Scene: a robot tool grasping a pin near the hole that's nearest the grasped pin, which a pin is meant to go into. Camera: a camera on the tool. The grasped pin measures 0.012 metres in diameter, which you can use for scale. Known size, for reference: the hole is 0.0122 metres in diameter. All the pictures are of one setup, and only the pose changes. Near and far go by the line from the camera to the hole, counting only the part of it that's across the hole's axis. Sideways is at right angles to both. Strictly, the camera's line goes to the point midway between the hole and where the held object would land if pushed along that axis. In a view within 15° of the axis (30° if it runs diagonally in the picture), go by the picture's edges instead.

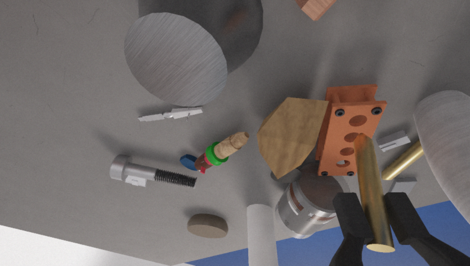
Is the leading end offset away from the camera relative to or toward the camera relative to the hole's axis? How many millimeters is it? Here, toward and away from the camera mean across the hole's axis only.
2 mm away
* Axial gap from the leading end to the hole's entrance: 12 mm

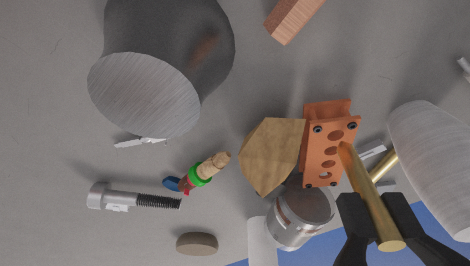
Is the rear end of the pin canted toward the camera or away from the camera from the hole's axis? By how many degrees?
9 degrees toward
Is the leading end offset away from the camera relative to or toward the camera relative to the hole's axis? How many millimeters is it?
4 mm away
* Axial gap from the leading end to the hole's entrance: 5 mm
